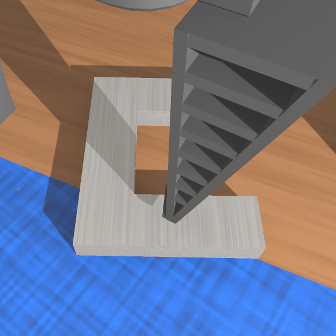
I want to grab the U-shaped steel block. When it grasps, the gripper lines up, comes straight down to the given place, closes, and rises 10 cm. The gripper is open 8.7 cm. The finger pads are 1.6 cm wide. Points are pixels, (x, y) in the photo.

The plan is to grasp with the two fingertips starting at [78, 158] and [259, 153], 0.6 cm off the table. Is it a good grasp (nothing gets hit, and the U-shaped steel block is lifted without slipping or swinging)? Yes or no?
Yes
